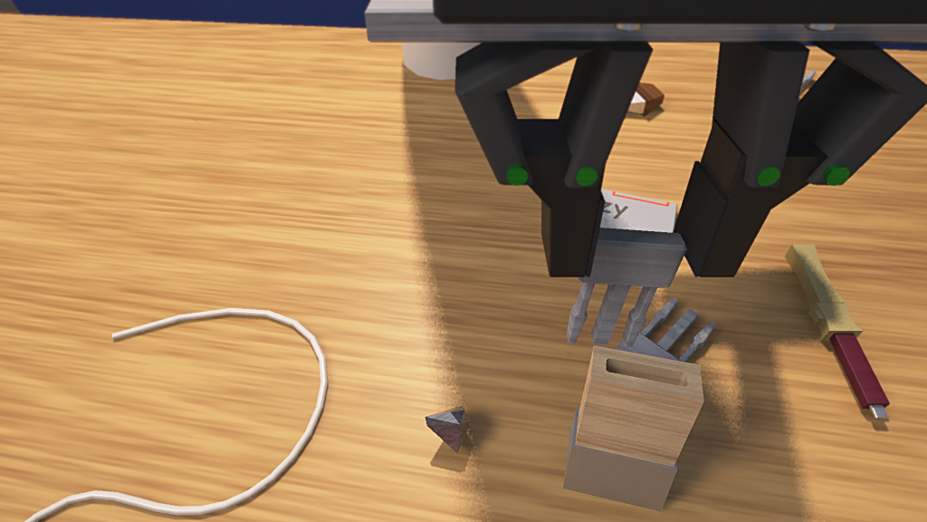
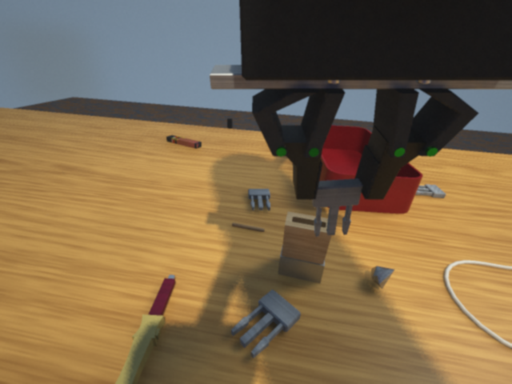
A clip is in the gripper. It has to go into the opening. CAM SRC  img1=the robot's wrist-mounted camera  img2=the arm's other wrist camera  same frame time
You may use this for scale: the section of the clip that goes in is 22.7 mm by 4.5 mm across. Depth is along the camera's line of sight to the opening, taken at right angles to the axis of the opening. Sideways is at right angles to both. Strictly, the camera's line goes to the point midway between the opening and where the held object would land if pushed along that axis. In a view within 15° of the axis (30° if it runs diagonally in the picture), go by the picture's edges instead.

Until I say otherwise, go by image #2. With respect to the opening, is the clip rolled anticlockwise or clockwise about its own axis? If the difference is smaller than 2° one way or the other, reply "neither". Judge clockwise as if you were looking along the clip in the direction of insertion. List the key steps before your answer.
Across its tip, its midline runs from [315, 234] to [346, 232]
Matched to the opening, that would run from [314, 231] to [346, 235]
So it's rolled about 14° anticlockwise
So: anticlockwise

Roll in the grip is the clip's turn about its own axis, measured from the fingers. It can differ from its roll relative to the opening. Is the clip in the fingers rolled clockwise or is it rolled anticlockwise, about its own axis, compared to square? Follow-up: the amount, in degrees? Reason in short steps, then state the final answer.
Across its tip, its midline runs from [315, 234] to [346, 232]
Square in the fingers, that would run from [315, 234] to [346, 232]
So it's rolled about 0°
So: 0°

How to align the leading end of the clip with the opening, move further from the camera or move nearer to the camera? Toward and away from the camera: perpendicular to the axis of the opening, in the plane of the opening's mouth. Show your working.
Image #2: tip at [330, 233], opening at [308, 222]
Image #1: tip at [599, 339], opening at [646, 372]
Let g be the gap along the axis, d the offset away from image #2's camera, and s the offset to the right in image #2
s ≈ 15.5 mm
In image #2 it looks -4.3 mm out along the axis: 0.71 g + 0.7 d - 0.04 s = -4.3
In image #1 it looks 4.4 mm out along the axis: 0.68 g - 0.73 d - 0.1 s = 4.4
Solving: g = 1.5 mm, d = -6.8 mm
So: further

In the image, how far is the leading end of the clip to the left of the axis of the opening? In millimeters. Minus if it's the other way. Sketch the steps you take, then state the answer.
Tip at [330, 233], opening at [308, 222]
Gap along the axis ≈ 1.5 mm
Pushed straight in, it lands at [330, 234]
Its miss has a component of 23.5 px to the right
Scale that way ≈ 1.51 px/mm
Offset = 23.5 / 1.51 = 15.6 mm
So: -15.6

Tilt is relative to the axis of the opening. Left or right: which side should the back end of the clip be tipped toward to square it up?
Right

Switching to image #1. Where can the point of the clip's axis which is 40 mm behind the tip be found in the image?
[635, 241]

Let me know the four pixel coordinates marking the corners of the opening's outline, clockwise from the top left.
[606, 357], [686, 372], [687, 387], [605, 371]

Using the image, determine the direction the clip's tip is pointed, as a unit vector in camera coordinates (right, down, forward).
[-0.09, 0.76, 0.64]

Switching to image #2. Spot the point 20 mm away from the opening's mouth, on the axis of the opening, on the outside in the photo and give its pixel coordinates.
[313, 200]

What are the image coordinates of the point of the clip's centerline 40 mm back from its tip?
[337, 185]

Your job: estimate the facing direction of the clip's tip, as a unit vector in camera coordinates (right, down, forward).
[0.09, 0.78, 0.62]

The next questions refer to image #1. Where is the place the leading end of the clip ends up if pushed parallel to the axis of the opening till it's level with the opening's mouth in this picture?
[598, 343]
